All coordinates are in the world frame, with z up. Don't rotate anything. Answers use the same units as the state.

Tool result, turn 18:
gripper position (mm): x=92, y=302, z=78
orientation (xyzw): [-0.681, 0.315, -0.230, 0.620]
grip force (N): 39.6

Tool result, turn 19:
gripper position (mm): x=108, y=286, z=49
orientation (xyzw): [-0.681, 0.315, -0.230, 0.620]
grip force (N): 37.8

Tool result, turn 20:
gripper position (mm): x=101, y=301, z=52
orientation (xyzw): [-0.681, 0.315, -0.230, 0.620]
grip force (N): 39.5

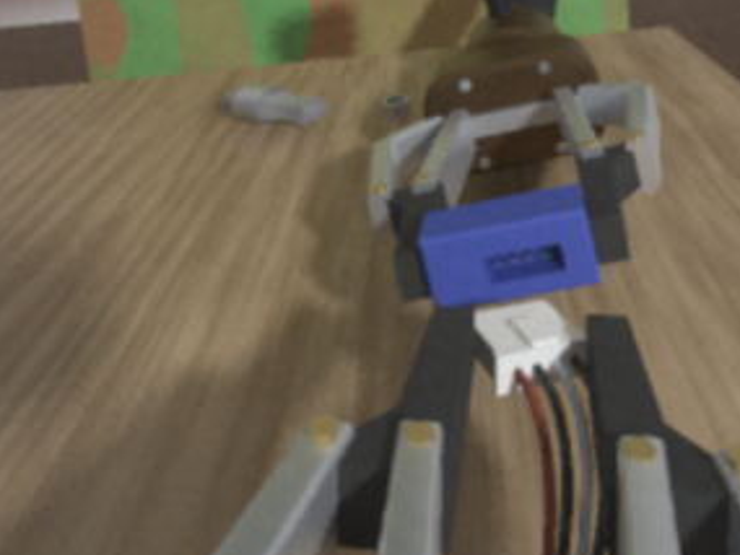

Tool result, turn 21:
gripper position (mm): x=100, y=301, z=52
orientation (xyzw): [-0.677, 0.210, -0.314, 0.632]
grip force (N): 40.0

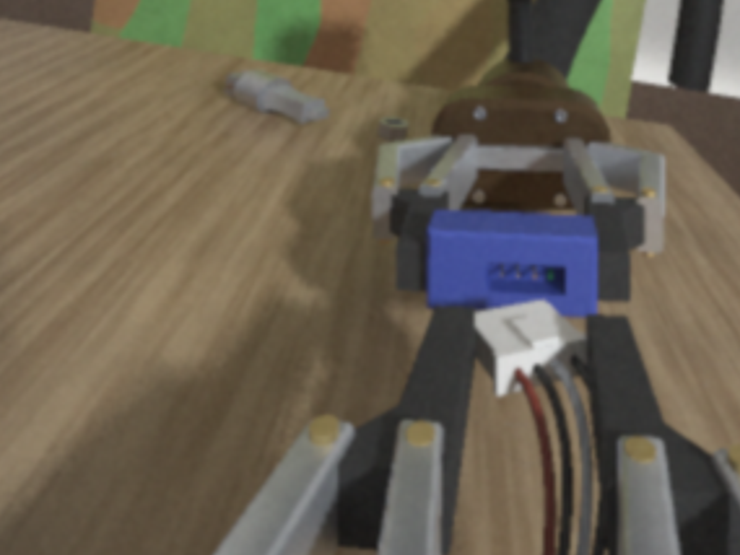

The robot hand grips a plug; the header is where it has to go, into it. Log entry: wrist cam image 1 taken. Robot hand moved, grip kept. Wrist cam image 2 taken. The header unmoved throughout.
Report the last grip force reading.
40.0 N
